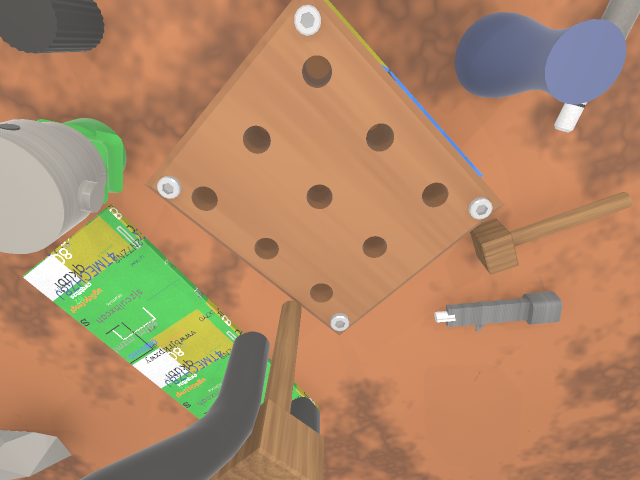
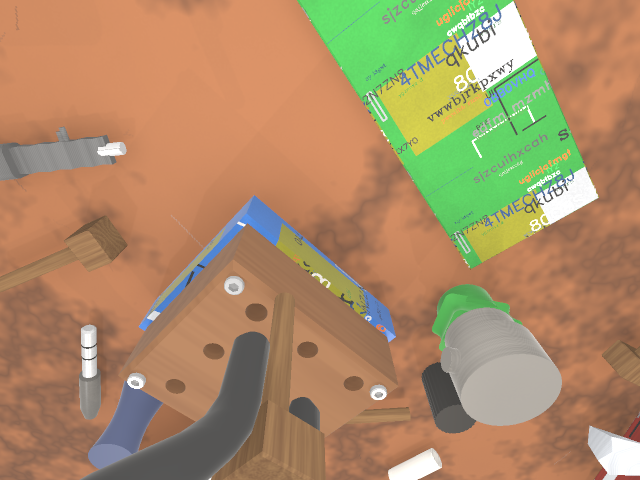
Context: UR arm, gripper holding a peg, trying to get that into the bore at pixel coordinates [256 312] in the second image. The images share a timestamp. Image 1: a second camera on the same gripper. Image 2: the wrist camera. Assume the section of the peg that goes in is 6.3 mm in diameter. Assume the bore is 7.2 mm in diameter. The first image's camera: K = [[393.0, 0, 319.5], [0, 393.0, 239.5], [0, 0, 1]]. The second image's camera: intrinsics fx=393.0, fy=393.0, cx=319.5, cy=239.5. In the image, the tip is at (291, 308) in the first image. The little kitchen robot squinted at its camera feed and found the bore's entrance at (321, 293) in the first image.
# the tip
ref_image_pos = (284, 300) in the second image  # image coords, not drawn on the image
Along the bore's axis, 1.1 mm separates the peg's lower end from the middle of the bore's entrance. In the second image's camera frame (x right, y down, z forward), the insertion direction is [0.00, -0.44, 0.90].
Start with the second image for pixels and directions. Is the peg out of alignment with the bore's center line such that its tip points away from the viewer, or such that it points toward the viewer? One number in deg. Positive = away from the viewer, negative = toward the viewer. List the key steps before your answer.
If it were straight, the peg would be seen about 35° from end-on
It's seen about 37° from end-on
Its tail end leans 37 - 35 = 2° away from the viewer, so its tip points toward the viewer
Answer: -2

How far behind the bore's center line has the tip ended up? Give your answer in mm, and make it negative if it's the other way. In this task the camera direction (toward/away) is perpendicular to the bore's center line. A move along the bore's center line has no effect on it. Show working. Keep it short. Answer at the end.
The second image: tip at (284, 300), bore at (256, 312)
The first image: tip at (291, 308), bore at (321, 293)
Let g be the gap along the axis, d the offset away from the second image's camera, and s the offset to the right in the second image
s ≈ 8.2 mm
In the second image it looks -5.3 mm out along the axis: 0.61 g + 0.79 d - 0.04 s = -5.3
In the first image it looks 5.0 mm out along the axis: 0.56 g - 0.81 d - 0.17 s = 5.0
Solving: g = 1.1 mm, d = -7.1 mm
Answer: -7.1

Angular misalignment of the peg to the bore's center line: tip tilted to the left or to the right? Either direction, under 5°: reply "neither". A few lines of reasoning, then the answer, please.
Tip at (284, 300)
50 mm back along its center line: (270, 452)
If it were straight, that would be at (265, 447)
The difference has a component of 6.1 px to the right
At about 5.02 px/mm, that's 6.1 / 5.02 = 1.2 mm
Its tail end leans asin(1.2 / 50) = 1° that way, so its tip points to the left
Answer: neither
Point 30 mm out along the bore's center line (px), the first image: (321, 362)
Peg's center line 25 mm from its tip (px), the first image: (283, 365)
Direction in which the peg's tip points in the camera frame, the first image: [0.02, -0.42, 0.91]
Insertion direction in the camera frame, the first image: [0.00, -0.45, 0.89]
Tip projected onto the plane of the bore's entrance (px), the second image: (285, 298)
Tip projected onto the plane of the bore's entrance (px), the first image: (291, 306)
